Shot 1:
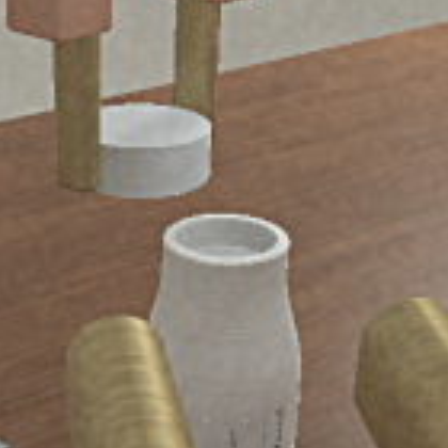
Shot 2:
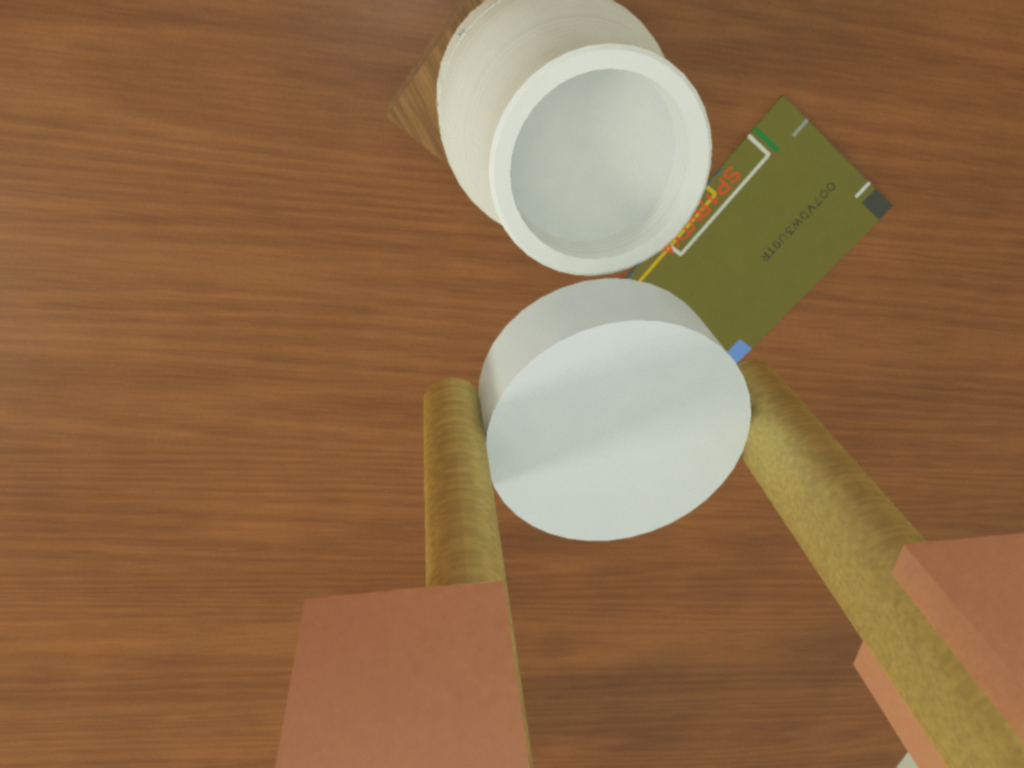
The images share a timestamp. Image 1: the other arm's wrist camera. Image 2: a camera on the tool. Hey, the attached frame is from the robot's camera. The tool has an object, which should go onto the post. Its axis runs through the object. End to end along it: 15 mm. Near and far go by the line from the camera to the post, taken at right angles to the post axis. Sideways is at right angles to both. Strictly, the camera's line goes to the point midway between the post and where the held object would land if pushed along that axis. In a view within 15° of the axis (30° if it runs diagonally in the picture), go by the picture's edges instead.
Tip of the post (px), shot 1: [226, 236]
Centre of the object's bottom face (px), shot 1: [140, 173]
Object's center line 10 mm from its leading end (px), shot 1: [140, 140]
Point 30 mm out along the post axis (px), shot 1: [231, 132]
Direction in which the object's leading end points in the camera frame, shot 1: [0.00, 0.89, 0.46]
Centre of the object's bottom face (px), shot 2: [597, 389]
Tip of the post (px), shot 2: [602, 170]
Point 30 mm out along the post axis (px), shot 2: [663, 237]
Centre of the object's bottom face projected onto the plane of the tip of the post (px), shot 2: [585, 361]
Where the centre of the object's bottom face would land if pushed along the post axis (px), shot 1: [139, 204]
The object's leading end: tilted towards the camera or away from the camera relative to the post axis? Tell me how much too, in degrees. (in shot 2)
0°
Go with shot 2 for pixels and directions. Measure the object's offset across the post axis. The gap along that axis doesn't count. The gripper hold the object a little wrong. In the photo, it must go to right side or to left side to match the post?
Right side
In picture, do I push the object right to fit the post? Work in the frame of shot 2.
Yes
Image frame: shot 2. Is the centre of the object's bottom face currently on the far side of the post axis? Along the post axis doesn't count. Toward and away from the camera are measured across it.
Yes
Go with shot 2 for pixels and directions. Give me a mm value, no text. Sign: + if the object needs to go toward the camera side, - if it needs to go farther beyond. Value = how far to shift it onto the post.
28
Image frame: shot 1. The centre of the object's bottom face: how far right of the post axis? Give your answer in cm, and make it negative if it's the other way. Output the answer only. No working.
-2.5
